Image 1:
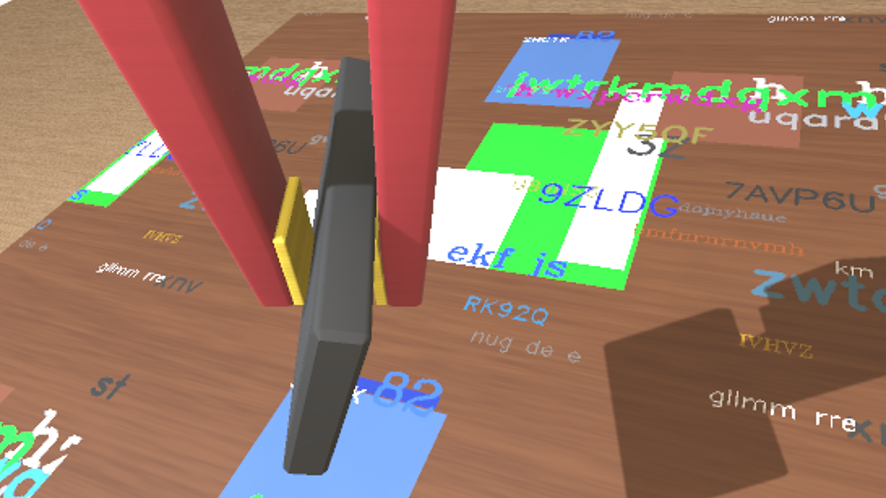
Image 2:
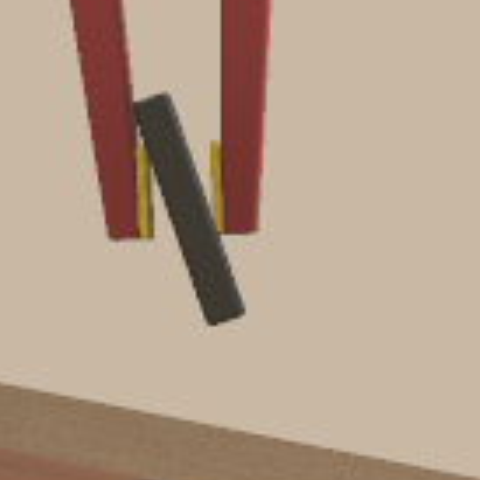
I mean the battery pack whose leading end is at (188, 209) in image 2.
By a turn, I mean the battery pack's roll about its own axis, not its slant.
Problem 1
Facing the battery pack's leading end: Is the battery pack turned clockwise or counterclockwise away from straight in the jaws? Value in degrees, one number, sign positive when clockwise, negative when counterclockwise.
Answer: -16
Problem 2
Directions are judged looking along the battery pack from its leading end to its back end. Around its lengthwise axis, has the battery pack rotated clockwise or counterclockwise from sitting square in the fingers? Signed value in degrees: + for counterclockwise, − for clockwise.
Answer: +16
